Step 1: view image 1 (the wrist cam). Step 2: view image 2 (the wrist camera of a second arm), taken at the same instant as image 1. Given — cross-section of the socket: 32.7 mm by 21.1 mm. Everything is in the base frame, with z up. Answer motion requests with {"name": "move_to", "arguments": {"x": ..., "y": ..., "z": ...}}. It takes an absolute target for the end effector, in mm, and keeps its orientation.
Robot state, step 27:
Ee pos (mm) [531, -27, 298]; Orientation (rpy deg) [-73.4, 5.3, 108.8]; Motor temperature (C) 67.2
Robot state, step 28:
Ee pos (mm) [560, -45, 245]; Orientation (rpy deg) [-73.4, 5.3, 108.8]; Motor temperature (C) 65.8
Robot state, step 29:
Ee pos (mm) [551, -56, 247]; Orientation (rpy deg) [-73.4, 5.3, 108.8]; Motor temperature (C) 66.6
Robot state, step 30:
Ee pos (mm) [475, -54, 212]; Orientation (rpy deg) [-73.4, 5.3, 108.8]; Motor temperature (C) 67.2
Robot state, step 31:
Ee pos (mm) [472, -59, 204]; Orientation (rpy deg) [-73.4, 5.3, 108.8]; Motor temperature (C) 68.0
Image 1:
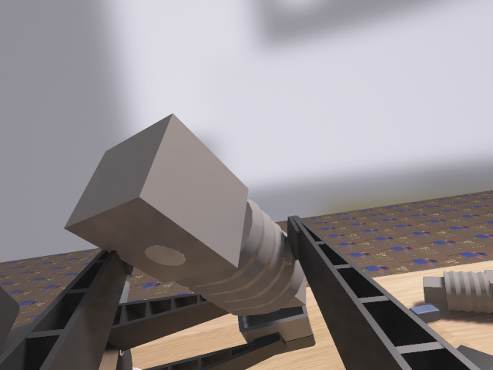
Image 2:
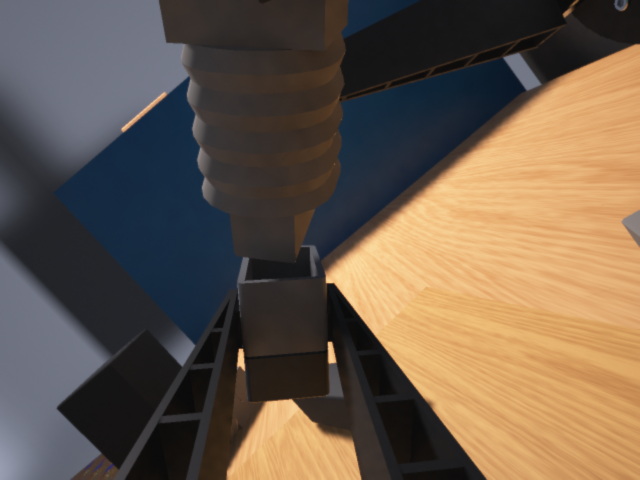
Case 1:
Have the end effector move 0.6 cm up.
{"name": "move_to", "arguments": {"x": 472, "y": -59, "z": 210}}

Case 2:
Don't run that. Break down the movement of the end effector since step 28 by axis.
[-88, -14, -41]

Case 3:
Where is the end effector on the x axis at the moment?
472
